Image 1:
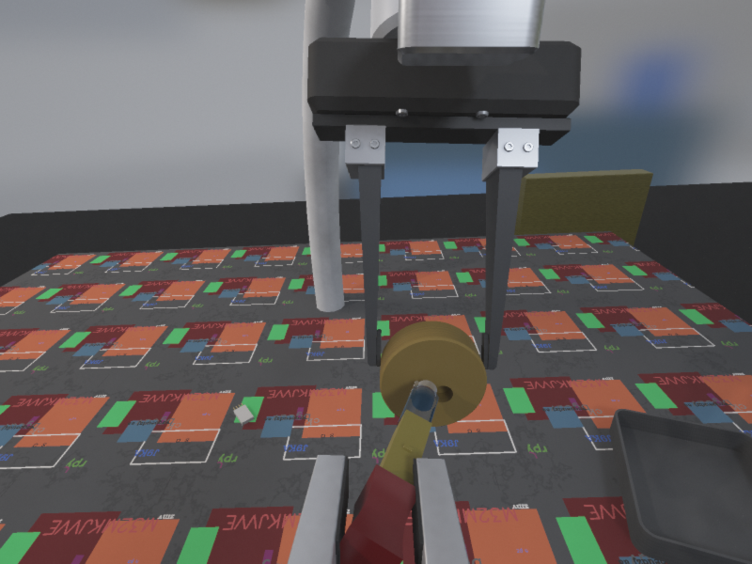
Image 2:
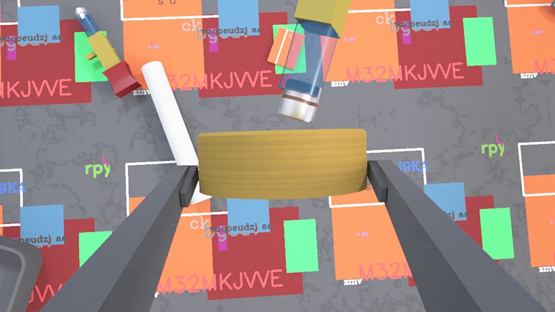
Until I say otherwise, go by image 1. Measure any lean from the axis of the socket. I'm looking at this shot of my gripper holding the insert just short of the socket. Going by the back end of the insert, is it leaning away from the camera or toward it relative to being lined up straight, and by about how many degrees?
Toward the camera, 4°
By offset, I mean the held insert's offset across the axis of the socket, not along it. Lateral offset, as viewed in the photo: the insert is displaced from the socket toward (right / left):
Left
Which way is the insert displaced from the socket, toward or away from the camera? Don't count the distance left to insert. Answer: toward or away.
toward
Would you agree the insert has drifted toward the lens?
Yes
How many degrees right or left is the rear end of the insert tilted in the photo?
17° left.
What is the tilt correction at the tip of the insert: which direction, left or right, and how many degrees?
Left, 17°
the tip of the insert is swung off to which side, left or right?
right
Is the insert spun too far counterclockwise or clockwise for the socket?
Clockwise
